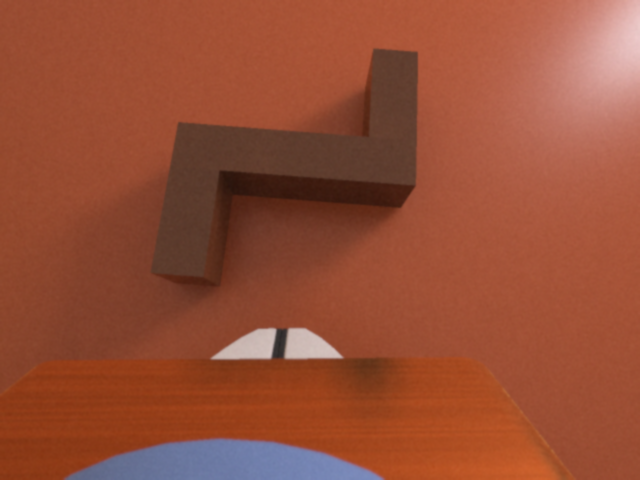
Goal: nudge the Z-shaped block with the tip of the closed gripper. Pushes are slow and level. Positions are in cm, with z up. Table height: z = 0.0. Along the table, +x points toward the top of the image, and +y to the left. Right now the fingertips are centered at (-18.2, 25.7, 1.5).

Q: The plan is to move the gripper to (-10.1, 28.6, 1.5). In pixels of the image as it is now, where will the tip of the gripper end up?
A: (215, 125)

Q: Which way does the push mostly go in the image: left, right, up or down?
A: up

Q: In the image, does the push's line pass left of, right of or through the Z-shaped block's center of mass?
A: Left of it

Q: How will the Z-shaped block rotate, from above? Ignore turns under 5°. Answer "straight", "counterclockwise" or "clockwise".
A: clockwise
